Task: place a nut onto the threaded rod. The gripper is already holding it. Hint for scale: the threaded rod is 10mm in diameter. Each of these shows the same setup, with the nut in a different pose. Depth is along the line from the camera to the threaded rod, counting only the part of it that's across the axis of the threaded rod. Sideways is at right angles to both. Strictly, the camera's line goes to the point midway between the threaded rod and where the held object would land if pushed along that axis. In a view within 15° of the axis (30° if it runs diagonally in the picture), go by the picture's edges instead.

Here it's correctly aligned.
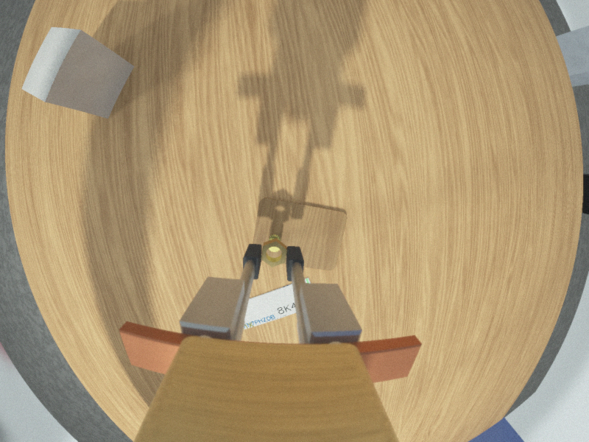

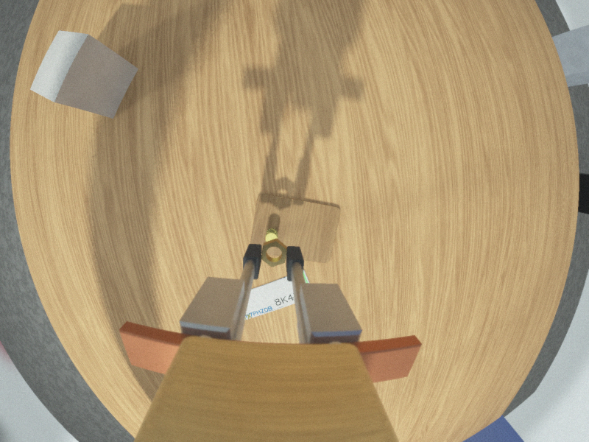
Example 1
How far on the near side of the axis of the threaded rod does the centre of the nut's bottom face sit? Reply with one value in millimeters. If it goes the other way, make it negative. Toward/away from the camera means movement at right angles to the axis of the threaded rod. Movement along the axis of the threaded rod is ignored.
-2.4

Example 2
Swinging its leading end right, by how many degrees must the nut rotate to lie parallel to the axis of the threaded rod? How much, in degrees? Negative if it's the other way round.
-1

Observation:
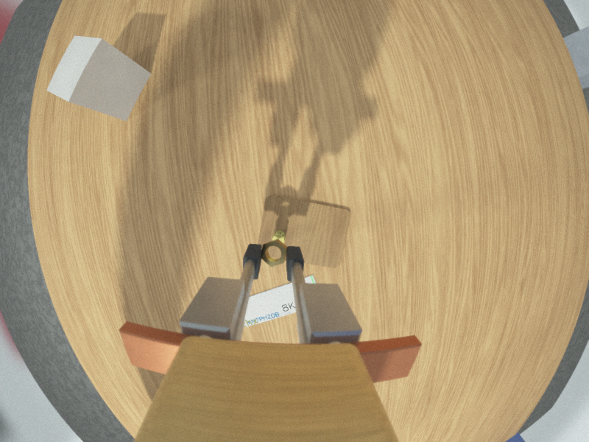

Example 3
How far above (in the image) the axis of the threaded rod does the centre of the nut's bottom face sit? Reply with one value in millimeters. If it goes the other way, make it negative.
-4.1

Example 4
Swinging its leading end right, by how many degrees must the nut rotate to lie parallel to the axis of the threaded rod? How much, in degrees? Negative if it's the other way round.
-5

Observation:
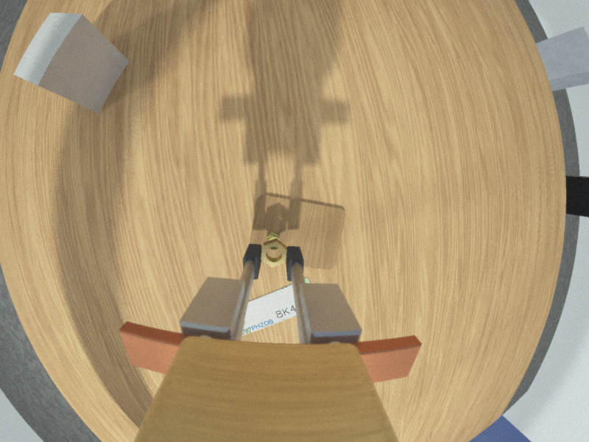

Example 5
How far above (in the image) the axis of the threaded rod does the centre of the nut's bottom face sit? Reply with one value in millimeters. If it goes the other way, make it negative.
-4.2

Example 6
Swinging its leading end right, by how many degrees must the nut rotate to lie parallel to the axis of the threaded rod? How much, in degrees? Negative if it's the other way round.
-5

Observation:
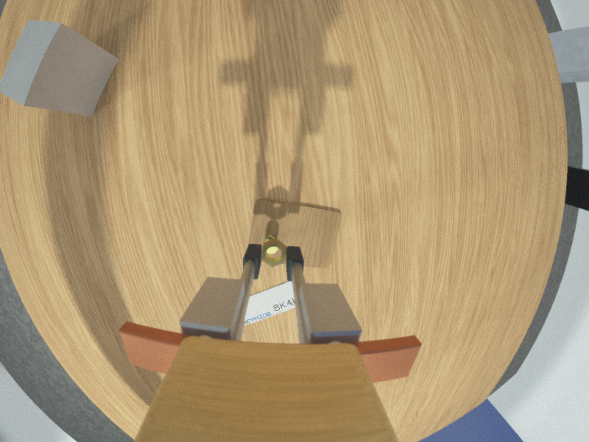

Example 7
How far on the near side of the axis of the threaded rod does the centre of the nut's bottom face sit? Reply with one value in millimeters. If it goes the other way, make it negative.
+2.4

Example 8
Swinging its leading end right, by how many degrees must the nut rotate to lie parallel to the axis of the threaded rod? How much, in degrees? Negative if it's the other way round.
-4

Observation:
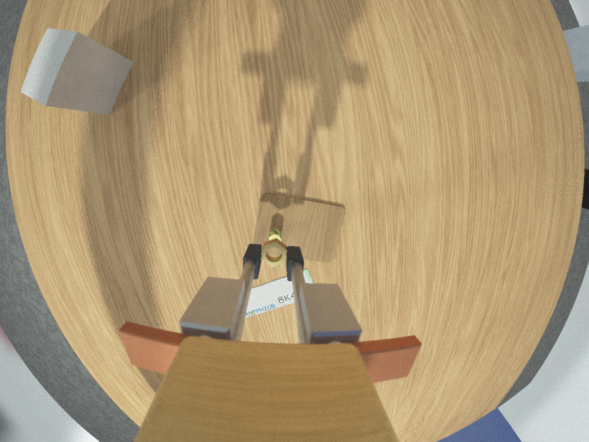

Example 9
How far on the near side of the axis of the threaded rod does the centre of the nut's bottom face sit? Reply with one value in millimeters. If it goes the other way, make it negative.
-0.3

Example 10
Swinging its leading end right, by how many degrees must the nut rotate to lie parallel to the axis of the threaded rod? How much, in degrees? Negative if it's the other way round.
-2

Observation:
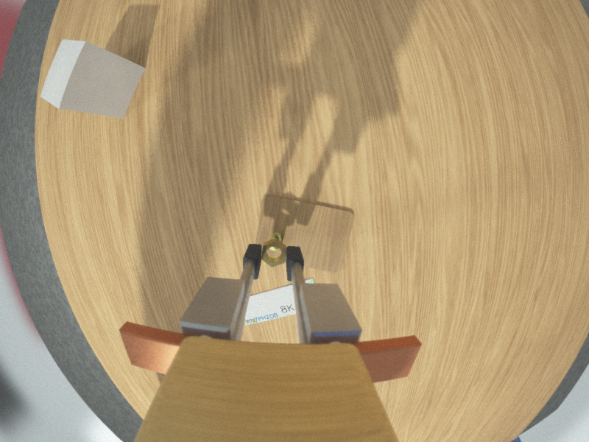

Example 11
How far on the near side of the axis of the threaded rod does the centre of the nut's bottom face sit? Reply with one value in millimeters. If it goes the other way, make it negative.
-0.8

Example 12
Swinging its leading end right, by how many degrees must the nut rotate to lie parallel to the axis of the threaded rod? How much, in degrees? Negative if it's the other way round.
+8

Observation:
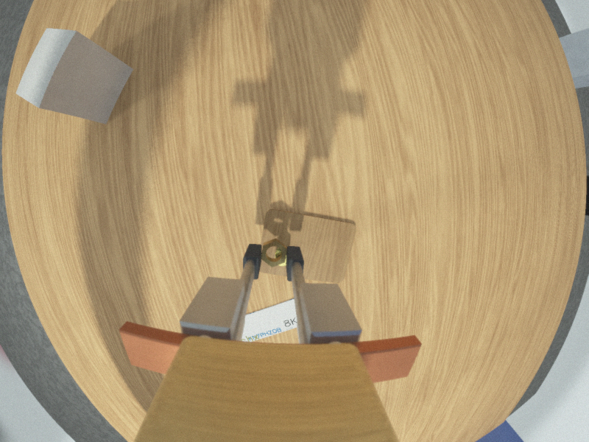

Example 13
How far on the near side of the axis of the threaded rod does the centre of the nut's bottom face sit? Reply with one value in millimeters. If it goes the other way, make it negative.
+7.2

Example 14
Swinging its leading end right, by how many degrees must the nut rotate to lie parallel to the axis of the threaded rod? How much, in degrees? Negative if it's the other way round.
+2
